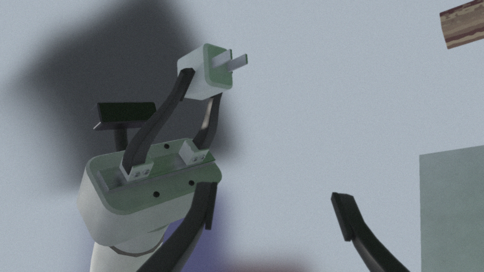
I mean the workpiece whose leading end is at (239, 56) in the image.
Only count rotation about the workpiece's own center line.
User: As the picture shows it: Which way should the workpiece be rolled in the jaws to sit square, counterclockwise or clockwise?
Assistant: counterclockwise

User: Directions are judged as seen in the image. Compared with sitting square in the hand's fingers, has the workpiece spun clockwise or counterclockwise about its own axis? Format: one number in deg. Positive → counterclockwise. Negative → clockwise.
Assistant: -12

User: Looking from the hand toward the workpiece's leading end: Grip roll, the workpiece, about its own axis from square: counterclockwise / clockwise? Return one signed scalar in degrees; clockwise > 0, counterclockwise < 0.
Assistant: -12

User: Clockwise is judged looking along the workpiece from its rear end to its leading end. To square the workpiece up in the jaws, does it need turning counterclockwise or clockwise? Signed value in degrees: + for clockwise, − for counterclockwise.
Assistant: 12
